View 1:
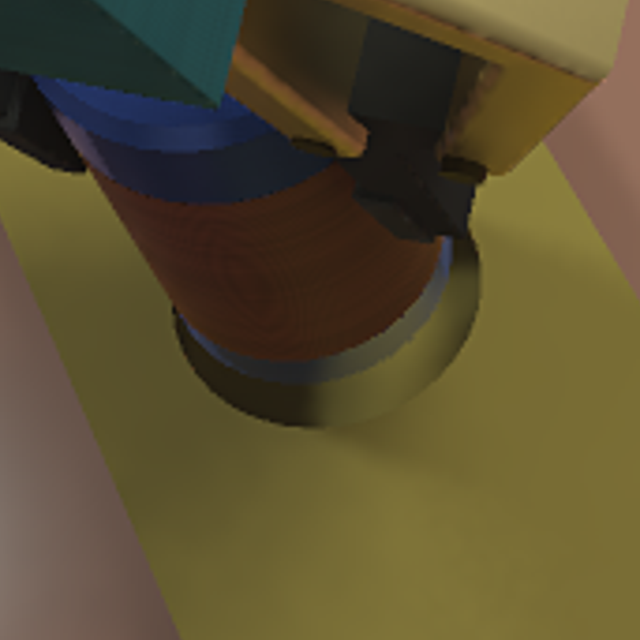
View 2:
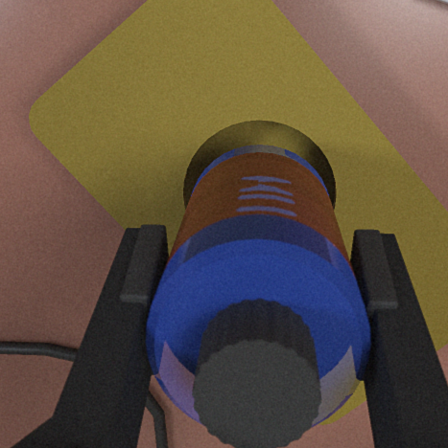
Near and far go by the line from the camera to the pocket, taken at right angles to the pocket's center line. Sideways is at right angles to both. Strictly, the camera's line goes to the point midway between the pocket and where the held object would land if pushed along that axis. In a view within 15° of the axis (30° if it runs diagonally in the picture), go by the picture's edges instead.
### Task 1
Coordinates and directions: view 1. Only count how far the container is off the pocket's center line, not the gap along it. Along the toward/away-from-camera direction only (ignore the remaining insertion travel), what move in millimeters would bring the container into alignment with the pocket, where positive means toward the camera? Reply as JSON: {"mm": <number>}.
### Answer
{"mm": -1.1}
